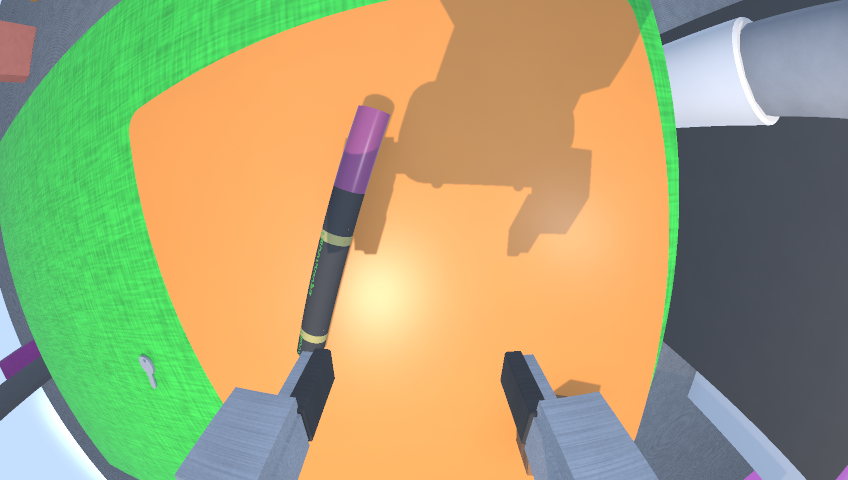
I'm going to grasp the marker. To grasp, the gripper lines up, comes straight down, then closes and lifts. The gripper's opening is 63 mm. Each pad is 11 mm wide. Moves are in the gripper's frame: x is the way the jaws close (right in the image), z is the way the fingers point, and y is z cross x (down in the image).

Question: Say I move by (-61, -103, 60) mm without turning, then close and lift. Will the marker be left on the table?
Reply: Yes

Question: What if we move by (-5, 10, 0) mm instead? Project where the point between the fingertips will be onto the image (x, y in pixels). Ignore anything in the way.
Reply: (404, 388)

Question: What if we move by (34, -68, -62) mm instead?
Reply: (677, 212)

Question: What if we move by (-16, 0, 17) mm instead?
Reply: (379, 343)

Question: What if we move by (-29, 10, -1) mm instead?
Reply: (341, 386)

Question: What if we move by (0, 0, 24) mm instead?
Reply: (418, 334)

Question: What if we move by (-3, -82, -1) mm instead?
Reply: (410, 128)

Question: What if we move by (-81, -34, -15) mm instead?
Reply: (181, 288)
